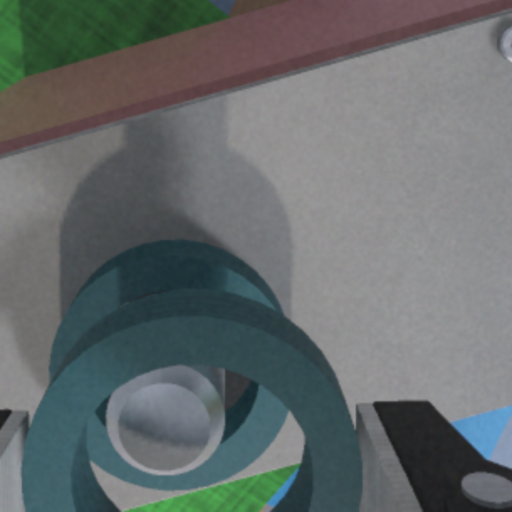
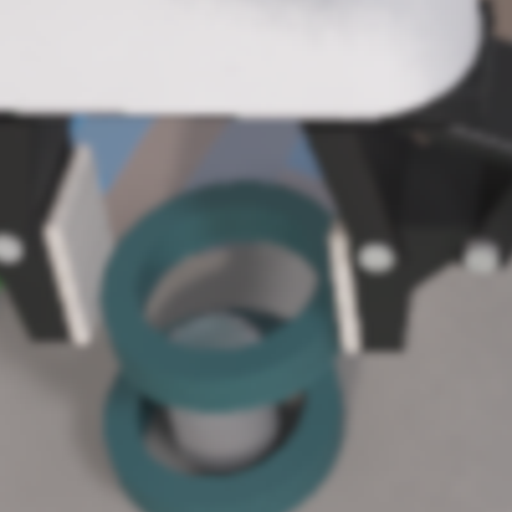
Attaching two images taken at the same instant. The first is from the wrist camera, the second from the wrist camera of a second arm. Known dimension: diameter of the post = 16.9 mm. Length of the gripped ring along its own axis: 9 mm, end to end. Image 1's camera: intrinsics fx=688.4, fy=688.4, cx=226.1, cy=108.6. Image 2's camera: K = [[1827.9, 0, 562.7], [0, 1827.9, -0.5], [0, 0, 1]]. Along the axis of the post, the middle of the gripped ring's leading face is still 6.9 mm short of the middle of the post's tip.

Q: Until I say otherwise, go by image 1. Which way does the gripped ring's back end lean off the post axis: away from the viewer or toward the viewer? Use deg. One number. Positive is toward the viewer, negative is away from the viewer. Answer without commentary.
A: 0

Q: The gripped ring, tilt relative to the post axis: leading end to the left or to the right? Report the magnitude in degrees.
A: 0 deg

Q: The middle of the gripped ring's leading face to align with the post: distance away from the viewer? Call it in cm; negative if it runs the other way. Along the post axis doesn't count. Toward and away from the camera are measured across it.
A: +0.33

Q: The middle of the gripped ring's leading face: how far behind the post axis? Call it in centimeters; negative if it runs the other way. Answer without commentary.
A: -0.33
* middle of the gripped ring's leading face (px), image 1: (195, 436)
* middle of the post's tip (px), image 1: (164, 427)
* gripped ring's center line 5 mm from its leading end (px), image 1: (193, 460)
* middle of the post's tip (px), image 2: (209, 349)
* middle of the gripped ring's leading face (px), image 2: (234, 310)
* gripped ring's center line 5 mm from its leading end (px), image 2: (230, 290)
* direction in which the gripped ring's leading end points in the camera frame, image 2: [0.01, 0.73, 0.68]
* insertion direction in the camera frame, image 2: [0.01, 0.73, 0.68]
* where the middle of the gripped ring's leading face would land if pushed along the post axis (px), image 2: (240, 336)
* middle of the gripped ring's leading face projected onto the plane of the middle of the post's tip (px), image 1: (197, 408)

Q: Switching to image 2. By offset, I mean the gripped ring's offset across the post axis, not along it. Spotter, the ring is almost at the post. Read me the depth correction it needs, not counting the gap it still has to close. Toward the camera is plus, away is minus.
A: +0.9 mm

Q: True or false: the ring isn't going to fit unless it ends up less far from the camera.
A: True
